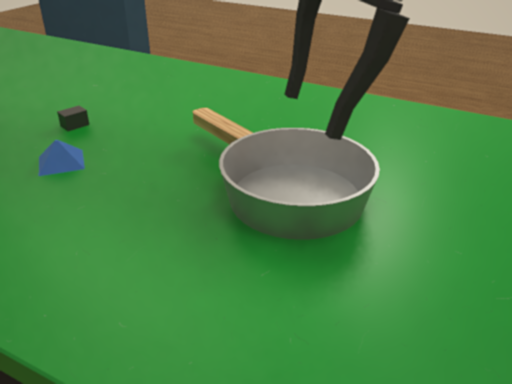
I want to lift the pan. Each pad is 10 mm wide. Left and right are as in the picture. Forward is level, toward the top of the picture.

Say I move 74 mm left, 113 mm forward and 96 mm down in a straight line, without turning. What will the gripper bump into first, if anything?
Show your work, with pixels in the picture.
Path of the gripper's tip: [310, 115] to [226, 154]
Height above the table: 122 mm to 26 mm
After 141 mm, a finger hits the pan at [230, 134].
Answer: The pan
